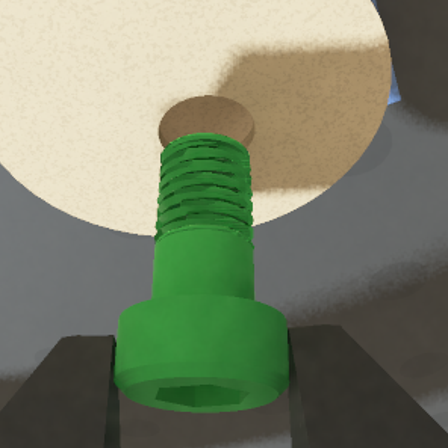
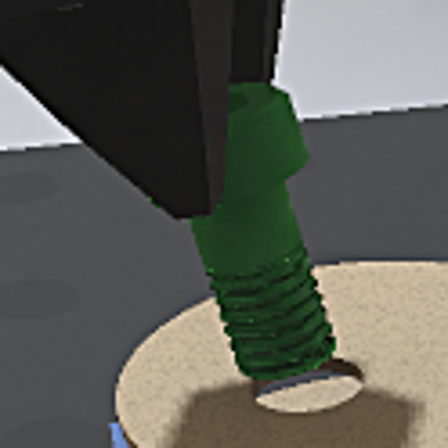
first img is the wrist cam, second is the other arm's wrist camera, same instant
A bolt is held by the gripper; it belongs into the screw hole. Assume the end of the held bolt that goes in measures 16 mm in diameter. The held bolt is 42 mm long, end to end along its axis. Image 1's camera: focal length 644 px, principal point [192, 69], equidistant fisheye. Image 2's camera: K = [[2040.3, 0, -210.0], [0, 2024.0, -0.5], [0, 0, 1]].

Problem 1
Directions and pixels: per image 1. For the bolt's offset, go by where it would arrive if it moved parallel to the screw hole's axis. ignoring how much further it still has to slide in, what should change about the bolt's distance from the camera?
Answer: make it closer
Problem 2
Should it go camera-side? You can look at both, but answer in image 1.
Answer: Yes.
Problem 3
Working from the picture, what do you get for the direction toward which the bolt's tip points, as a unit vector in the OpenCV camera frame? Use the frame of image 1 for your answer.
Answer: [0.02, -0.73, 0.68]
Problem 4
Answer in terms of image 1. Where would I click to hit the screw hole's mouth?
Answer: [206, 132]
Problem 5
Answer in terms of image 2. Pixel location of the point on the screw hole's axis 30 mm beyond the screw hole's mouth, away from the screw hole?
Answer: [274, 207]
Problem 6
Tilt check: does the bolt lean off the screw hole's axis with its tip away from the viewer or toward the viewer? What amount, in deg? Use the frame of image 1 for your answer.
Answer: 8 degrees toward
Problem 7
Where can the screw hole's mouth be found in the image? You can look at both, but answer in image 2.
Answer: [306, 382]
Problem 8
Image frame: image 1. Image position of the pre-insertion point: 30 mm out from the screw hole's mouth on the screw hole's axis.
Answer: [216, 275]
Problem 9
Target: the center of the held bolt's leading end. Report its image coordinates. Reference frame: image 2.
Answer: [287, 358]
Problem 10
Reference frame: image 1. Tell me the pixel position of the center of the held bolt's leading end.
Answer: [205, 157]
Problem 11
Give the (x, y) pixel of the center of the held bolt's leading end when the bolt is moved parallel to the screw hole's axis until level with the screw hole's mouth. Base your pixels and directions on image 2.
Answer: [292, 381]
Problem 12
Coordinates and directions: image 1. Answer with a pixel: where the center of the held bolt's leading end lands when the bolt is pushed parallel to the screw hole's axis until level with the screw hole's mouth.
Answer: [204, 141]
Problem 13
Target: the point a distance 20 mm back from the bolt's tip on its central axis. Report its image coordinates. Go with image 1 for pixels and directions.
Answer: [203, 261]
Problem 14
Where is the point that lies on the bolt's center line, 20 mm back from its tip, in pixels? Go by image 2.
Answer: [249, 240]
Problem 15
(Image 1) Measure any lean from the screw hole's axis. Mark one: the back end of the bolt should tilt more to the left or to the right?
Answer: right
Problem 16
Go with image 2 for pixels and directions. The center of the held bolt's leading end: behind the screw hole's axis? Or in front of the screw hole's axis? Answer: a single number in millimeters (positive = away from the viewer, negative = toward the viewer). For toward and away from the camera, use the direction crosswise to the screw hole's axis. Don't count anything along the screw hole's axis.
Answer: 1.1
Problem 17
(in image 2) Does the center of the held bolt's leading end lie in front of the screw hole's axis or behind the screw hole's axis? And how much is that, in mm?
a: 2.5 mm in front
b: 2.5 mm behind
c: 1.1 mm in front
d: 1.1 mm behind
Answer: d
